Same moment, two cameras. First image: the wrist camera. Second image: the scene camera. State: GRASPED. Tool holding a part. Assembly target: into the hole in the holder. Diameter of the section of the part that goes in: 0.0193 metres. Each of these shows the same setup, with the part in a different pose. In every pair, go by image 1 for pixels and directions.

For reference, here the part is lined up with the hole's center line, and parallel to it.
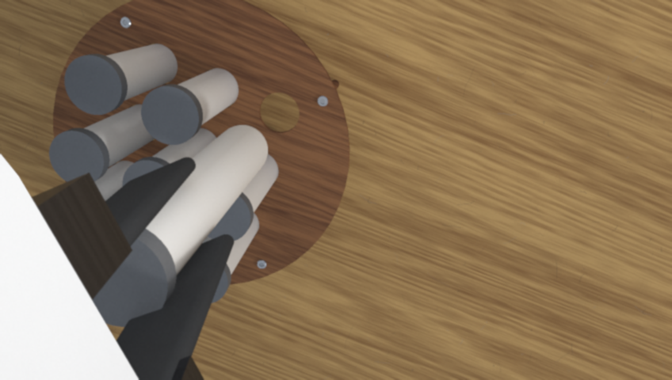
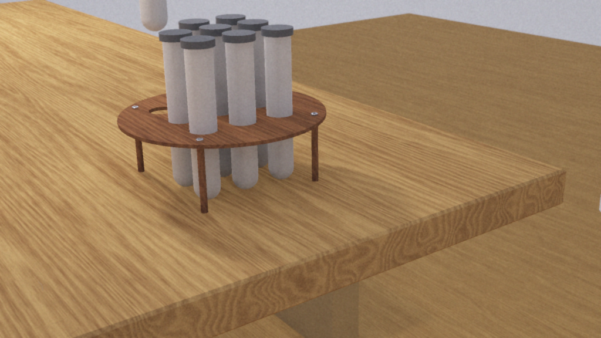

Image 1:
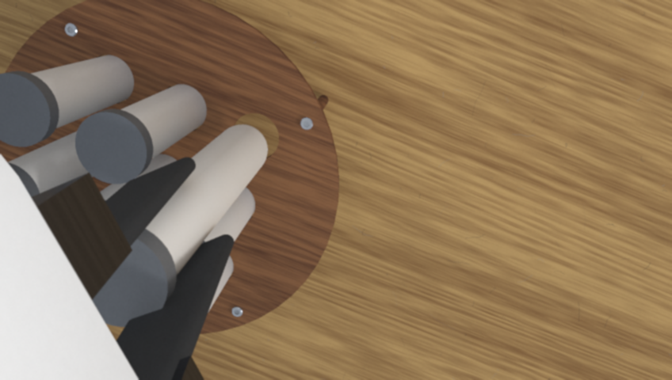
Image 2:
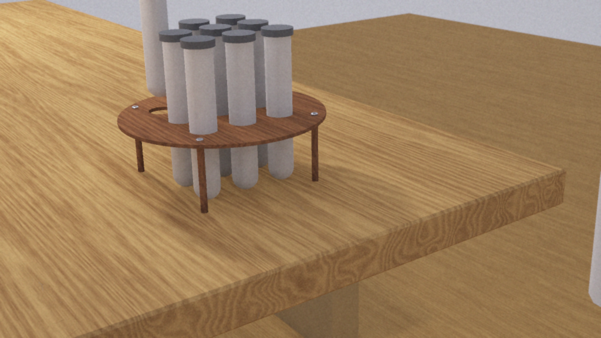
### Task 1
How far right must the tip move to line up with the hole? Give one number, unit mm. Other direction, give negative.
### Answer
+0.1
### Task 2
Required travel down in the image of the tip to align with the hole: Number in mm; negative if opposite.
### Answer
+0.1
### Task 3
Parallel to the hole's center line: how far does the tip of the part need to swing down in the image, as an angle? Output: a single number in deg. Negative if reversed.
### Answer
0
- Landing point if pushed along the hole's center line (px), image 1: (254, 136)
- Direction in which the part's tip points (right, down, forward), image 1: [0.11, -0.33, 0.94]
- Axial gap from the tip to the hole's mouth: 10.9 mm

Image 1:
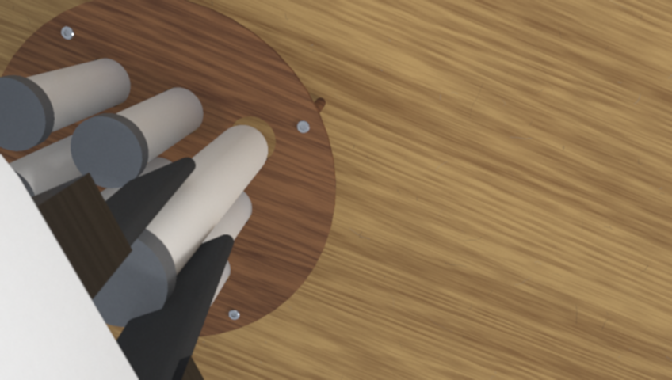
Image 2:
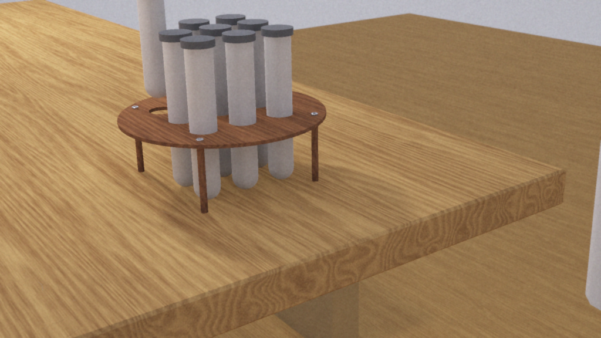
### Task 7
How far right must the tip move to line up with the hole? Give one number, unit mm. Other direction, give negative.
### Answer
-1.3
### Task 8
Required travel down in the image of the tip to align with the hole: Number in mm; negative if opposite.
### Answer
+1.1
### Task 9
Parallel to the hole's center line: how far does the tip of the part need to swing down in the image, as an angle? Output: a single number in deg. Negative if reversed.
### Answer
0
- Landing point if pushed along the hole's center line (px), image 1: (254, 137)
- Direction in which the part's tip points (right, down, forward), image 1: [0.11, -0.33, 0.94]
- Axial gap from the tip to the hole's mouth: 10.1 mm

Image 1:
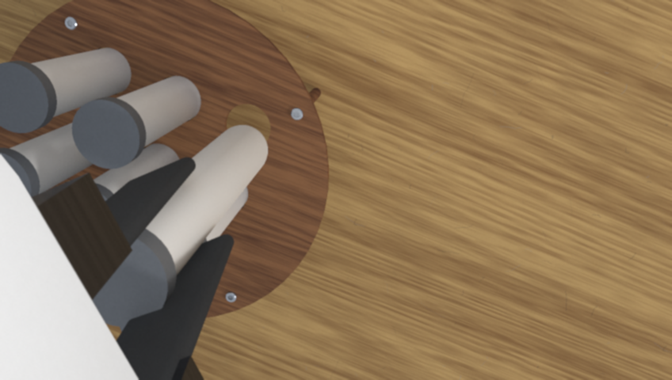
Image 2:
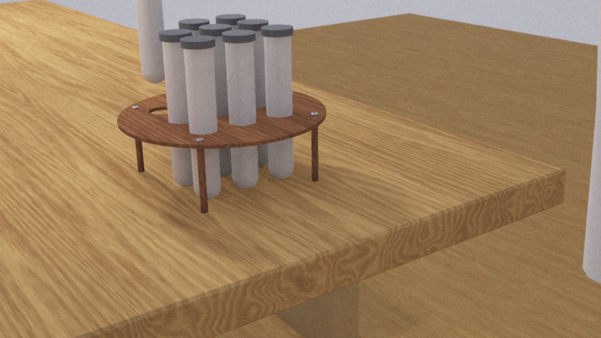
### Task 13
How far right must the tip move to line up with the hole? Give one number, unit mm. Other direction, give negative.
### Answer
-5.8
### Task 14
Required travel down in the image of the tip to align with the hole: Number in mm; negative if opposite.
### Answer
-2.0
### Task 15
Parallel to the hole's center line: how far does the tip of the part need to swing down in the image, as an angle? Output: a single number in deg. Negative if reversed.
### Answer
0
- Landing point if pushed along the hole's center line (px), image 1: (260, 132)
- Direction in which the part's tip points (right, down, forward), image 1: [0.11, -0.33, 0.94]
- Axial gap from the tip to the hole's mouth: 20.1 mm
